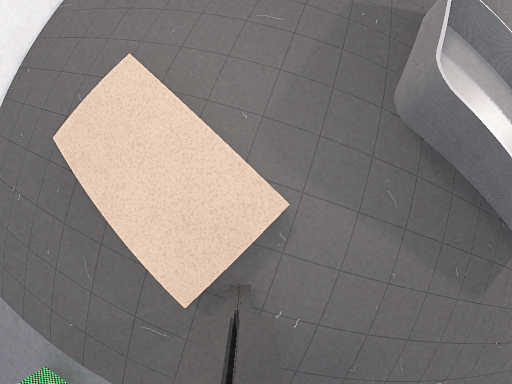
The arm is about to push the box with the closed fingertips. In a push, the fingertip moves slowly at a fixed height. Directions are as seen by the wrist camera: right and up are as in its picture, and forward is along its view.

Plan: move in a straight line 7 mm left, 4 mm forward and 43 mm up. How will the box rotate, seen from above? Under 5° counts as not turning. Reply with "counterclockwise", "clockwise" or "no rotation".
counterclockwise
